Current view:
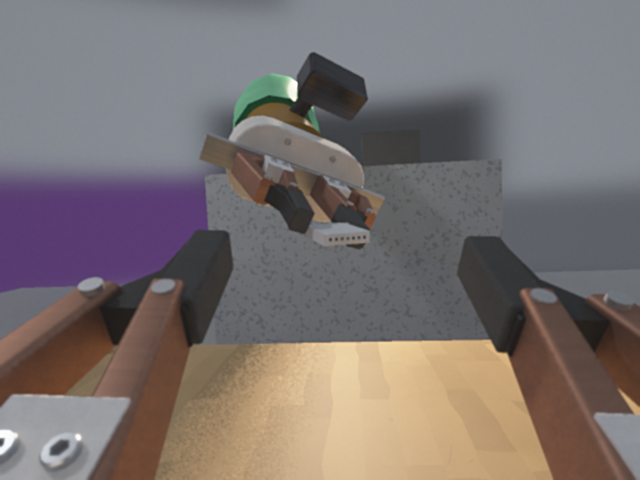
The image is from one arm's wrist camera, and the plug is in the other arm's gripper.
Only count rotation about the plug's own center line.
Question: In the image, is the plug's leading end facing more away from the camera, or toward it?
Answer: toward

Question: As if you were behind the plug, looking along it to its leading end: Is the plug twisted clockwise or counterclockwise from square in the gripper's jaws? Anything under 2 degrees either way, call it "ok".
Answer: clockwise

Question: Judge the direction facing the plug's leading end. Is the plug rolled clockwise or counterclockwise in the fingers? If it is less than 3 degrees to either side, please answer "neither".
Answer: counterclockwise

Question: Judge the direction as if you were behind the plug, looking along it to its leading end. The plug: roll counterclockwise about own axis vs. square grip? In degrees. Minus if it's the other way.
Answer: -18.3
